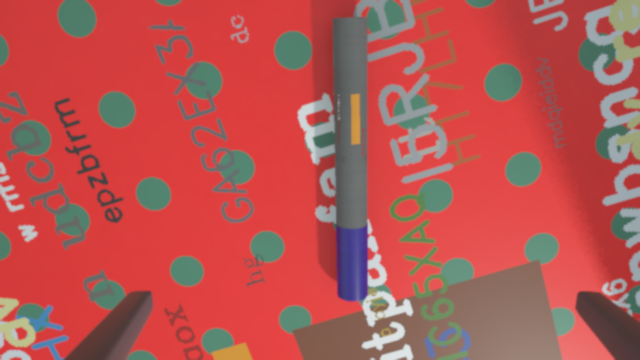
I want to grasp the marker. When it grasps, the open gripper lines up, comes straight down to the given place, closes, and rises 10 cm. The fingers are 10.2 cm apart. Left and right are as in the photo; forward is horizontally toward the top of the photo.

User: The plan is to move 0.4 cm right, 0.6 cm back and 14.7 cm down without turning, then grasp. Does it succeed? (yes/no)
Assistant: yes
